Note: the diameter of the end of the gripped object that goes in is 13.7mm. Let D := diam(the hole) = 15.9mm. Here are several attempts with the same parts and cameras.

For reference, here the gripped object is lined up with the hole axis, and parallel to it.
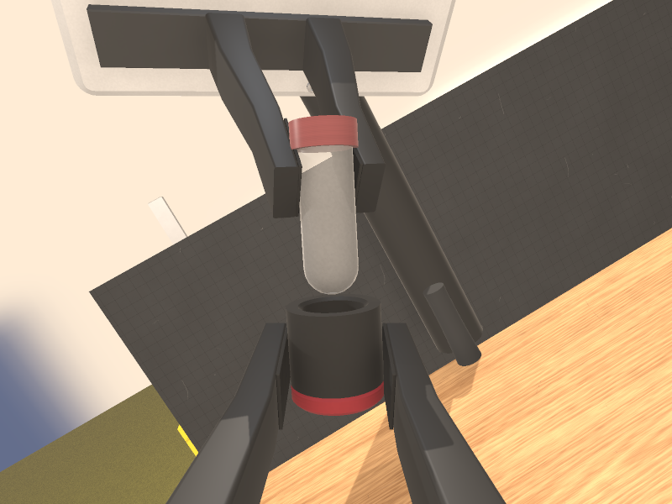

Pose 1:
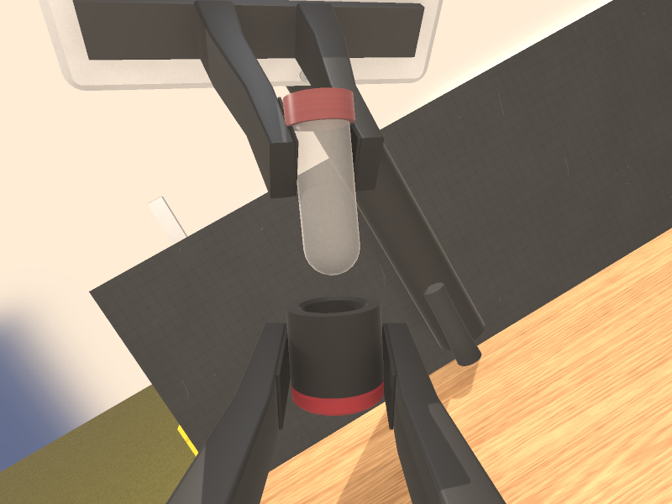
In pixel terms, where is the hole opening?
x=333, y=304

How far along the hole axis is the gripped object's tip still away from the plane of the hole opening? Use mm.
8.0 mm

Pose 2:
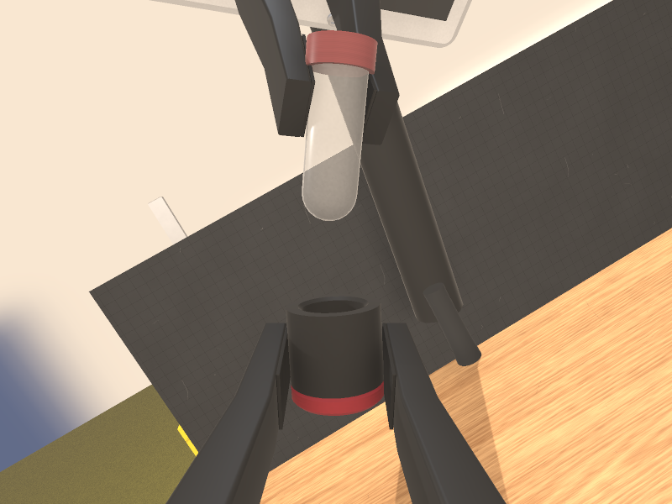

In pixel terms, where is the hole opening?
x=333, y=304

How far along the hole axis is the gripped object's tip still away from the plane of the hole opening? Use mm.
21.0 mm
